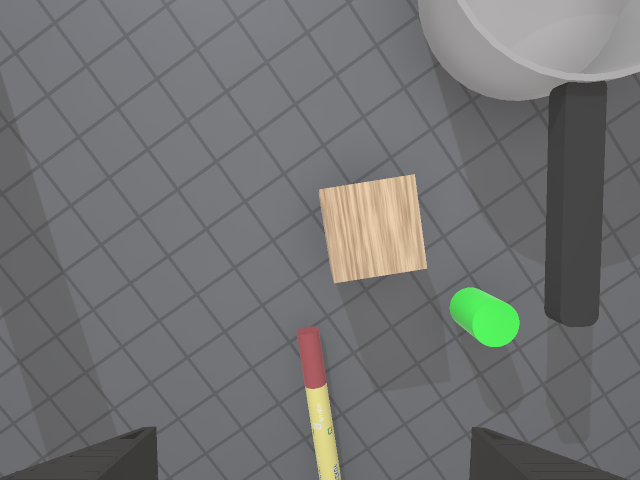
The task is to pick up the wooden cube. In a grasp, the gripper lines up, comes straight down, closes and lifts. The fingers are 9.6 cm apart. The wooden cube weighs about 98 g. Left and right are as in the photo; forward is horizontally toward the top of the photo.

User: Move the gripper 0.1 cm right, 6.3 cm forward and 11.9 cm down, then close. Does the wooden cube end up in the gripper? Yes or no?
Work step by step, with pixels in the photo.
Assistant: Open fingertips: [239, 227] and [393, 228]
Their height above the table: 3.5 cm
Way in: a finger hits the wooden cube at [400, 215].
Answer: No

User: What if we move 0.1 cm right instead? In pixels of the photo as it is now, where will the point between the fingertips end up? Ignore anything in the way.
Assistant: [317, 453]

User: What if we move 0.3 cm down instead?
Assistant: [314, 447]

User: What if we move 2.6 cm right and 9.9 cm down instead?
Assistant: [359, 336]

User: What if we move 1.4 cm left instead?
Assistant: [268, 454]

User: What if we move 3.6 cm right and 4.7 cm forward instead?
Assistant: [435, 303]

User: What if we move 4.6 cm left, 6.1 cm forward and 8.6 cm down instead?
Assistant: [228, 234]
